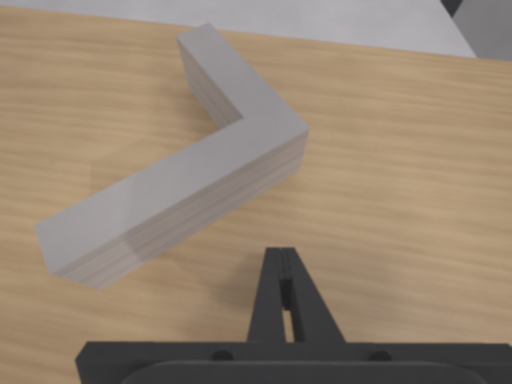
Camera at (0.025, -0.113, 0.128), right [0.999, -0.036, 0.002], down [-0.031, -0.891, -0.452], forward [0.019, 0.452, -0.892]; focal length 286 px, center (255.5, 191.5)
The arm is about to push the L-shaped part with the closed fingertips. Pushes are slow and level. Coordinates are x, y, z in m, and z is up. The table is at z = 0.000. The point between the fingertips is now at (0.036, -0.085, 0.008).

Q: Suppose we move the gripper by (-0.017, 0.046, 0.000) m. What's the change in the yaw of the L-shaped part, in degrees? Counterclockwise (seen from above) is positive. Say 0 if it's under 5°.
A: 10

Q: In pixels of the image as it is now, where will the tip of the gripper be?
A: (237, 168)

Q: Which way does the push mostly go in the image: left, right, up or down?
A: up

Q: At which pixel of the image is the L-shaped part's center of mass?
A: (207, 150)
